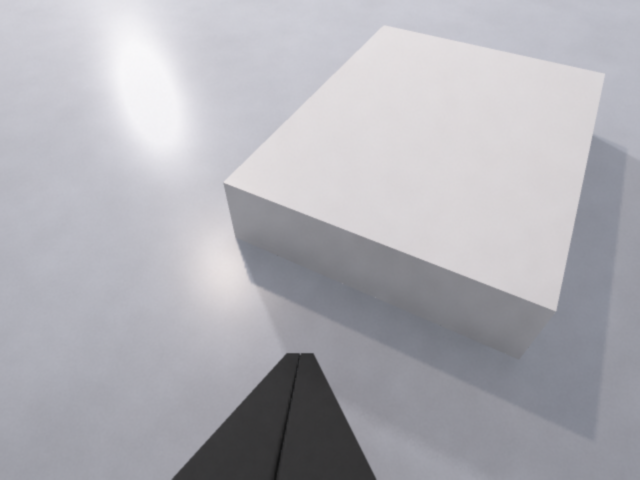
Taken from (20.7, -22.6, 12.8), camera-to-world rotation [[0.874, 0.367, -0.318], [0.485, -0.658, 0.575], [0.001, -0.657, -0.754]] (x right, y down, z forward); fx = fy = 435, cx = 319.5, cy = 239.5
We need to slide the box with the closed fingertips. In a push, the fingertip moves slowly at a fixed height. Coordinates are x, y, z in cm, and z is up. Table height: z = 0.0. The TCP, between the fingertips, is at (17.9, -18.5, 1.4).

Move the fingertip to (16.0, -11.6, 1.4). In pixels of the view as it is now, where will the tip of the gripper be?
(351, 202)

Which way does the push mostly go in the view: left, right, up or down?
up

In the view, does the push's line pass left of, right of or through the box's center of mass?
Left of it

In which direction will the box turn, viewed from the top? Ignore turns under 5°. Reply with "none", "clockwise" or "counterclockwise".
clockwise

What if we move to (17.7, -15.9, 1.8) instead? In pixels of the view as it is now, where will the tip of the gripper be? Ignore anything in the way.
(338, 296)

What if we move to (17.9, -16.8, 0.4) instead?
(328, 346)

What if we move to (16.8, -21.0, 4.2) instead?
(185, 400)

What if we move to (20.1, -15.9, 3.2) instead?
(423, 303)
